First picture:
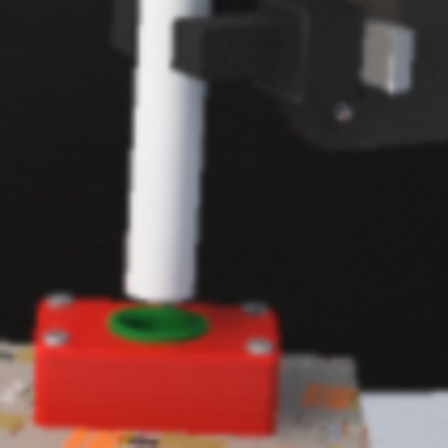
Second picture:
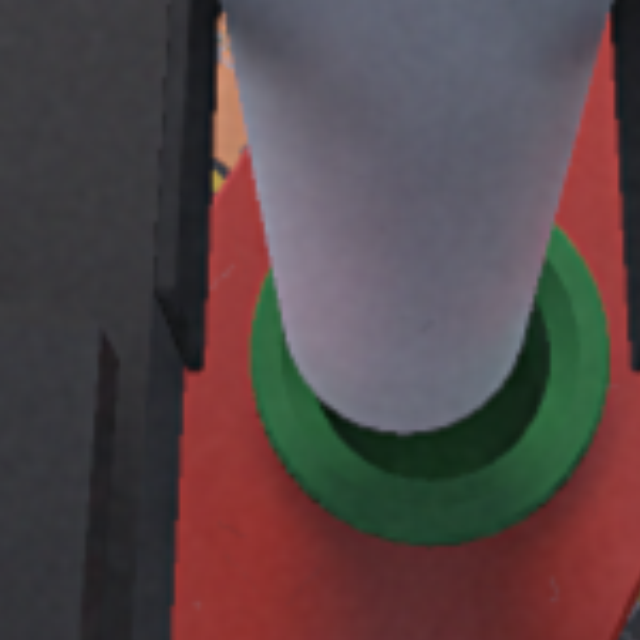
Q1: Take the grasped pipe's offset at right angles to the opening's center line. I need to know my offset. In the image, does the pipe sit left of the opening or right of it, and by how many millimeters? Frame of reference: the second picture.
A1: Left of it, 1.9 mm
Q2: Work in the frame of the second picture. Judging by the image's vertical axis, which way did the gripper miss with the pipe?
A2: Up
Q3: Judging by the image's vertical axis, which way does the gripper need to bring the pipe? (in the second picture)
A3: Down
